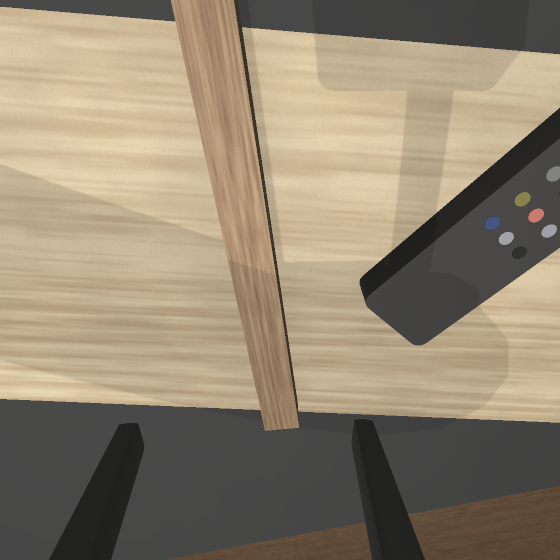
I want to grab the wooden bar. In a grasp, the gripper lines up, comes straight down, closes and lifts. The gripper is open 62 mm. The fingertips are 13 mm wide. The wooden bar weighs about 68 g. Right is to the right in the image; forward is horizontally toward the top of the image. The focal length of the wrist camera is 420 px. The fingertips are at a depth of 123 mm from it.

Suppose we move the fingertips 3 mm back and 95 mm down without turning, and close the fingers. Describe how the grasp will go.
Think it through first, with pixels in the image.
Open fingertips: (195, 275) and (322, 273)
Their height above the table: 26 mm
Way in: clear.
Between the pads: nothing. They close 5 mm short of it.
Answer: The fingers miss it, and close on air.
